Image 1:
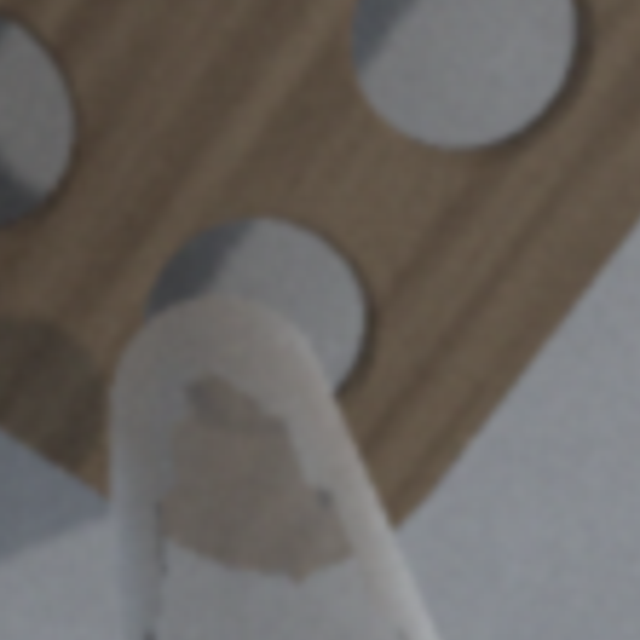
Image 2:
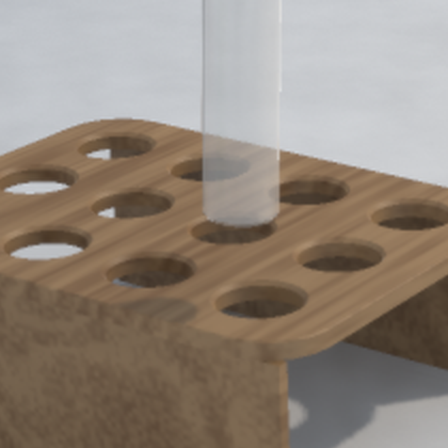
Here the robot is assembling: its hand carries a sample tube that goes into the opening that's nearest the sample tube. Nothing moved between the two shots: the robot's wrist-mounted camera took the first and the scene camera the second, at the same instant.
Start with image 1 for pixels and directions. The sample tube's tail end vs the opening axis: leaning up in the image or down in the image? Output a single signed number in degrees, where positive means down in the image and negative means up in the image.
-1
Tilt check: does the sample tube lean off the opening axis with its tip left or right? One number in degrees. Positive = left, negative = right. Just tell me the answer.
2
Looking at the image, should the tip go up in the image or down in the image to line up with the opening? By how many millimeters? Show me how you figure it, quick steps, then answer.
Tip at (218,396), opening at (255,332)
Gap along the axis ≈ 20.7 mm
Pushed straight in, it lands at (215,334)
Its miss has a component of 1.2 px down in the image
Scale that way ≈ 10.63 px/mm
Offset = 1.2 / 10.63 = 0.1 mm
So: 0.1 mm up
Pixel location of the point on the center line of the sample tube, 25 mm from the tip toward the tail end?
(237,490)
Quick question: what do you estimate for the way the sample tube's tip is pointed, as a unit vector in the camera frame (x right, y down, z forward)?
[-0.11, -0.28, 0.95]
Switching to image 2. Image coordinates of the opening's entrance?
(259,298)
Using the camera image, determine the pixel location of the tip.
(240,215)
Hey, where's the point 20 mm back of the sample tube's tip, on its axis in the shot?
(240,129)
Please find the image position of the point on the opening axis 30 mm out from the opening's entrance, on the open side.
(255,175)
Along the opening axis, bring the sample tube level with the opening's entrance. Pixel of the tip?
(243,299)
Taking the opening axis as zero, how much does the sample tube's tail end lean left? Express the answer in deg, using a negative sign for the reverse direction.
-2
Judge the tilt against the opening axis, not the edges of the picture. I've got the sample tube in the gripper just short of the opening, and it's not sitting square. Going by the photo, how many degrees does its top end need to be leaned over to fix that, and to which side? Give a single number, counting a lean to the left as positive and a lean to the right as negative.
2°
